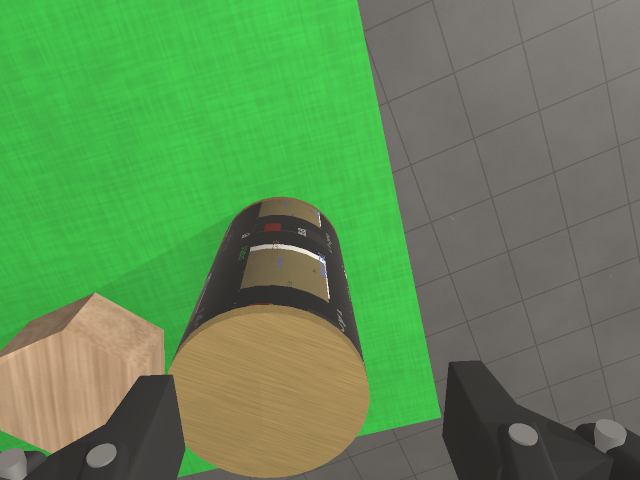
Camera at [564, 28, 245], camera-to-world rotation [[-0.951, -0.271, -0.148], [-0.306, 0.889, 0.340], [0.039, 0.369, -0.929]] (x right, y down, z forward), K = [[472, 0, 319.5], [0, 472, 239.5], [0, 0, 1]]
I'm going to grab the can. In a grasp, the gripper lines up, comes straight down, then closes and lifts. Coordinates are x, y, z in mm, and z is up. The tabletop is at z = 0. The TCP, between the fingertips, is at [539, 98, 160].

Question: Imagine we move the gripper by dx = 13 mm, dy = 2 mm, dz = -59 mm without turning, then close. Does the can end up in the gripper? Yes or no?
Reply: No

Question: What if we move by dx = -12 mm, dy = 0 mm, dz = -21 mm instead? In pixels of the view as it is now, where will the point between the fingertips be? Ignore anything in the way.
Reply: [352, 361]

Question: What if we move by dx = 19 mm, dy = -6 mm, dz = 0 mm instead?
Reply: [239, 368]

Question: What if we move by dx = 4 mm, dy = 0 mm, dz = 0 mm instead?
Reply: [297, 403]

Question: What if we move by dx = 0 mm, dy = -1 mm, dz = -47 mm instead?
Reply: [310, 302]
